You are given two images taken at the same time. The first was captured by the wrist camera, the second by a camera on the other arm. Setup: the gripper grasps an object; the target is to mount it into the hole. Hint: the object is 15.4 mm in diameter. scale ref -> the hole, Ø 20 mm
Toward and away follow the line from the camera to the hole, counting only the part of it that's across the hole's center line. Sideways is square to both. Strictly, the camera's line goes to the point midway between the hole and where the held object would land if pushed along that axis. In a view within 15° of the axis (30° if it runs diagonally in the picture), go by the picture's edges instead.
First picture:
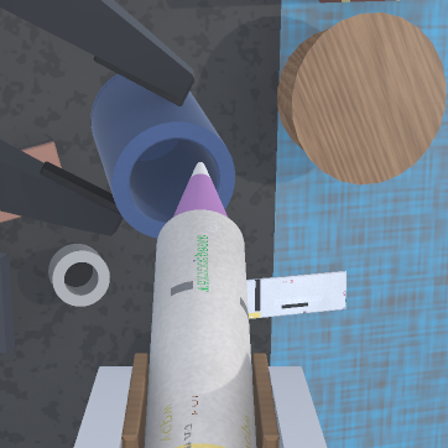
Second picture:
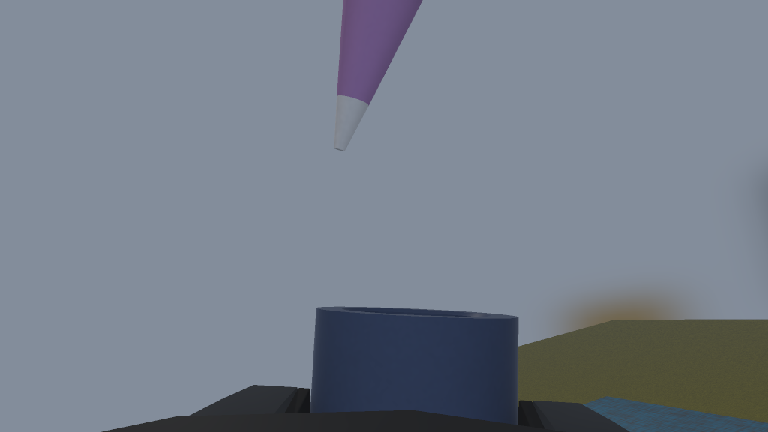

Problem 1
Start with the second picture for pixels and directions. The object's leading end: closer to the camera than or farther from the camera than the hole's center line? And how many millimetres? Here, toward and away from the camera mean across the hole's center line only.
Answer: 3.8 mm closer

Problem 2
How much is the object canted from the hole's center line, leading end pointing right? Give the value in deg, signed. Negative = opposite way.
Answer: -13

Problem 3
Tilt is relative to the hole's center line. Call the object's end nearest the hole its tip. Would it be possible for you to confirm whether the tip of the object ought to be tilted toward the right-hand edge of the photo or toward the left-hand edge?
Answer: It ought to be tilted toward the right-hand edge.
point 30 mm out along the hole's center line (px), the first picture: (201, 239)
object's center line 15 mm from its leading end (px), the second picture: (367, 46)
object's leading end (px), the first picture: (200, 165)
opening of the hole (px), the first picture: (174, 182)
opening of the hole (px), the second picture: (416, 311)
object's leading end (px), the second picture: (339, 149)

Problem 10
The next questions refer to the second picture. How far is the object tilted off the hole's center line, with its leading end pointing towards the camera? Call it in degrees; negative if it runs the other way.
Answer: -7

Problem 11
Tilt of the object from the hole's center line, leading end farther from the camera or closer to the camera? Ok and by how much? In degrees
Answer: 7 deg farther
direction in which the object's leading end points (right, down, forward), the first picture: [0.00, -0.64, 0.77]

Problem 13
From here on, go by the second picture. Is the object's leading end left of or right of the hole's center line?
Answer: left

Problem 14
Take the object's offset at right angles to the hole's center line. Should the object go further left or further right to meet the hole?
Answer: right
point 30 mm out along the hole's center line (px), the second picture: (423, 106)
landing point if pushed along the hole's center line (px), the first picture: (180, 129)
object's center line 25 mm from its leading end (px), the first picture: (200, 236)
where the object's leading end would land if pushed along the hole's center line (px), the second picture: (330, 309)
